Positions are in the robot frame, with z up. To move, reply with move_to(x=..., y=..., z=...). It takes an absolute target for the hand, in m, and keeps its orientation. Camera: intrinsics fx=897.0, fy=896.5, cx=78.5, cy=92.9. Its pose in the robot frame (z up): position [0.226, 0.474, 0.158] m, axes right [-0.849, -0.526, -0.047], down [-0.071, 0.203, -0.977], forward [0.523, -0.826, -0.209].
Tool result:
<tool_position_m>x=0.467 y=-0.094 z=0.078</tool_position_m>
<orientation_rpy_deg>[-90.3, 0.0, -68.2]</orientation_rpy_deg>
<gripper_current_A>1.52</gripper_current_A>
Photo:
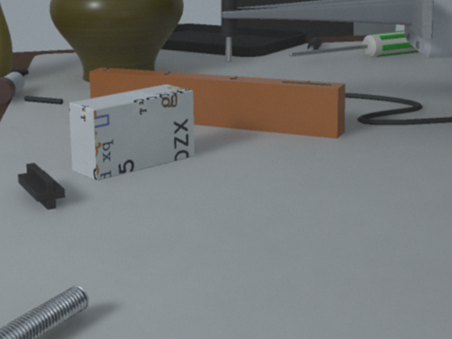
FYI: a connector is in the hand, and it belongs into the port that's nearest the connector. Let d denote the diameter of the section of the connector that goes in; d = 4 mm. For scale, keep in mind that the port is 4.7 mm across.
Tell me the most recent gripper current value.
1.52 A

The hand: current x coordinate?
0.467

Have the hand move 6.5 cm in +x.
move_to(x=0.532, y=-0.094, z=0.078)
